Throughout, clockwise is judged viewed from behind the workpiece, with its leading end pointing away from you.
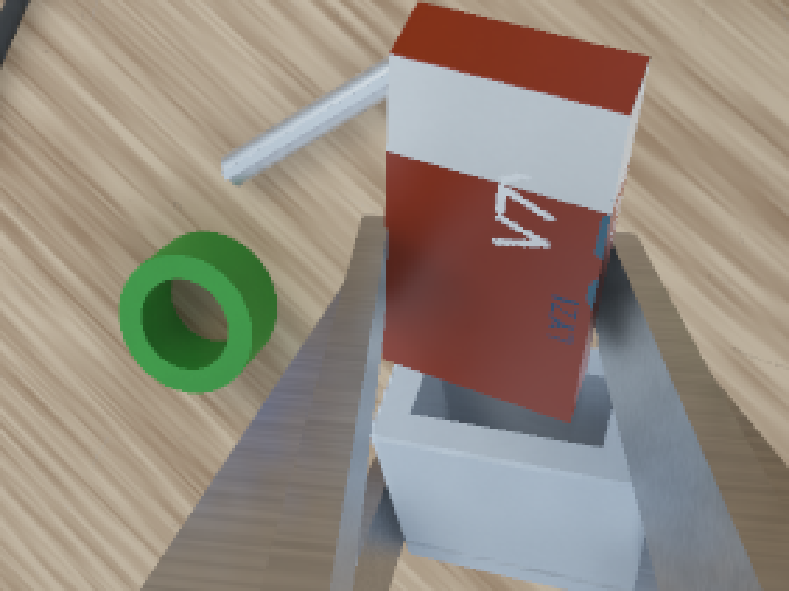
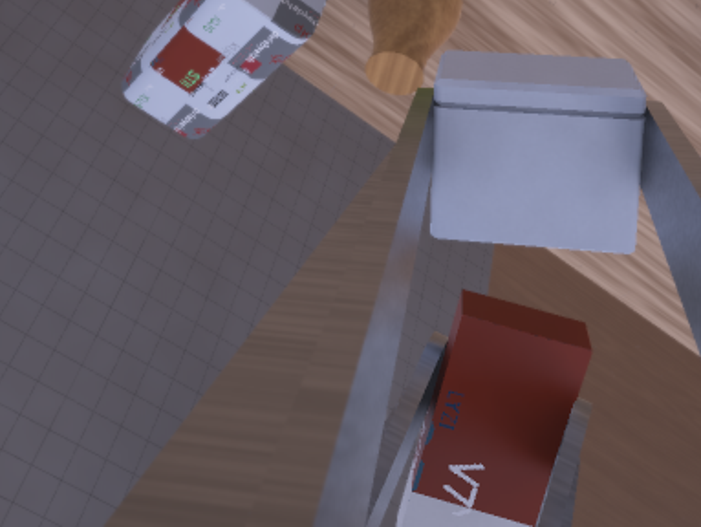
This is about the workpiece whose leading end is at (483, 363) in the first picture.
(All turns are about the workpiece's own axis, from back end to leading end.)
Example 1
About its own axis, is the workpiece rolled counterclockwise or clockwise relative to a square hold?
clockwise
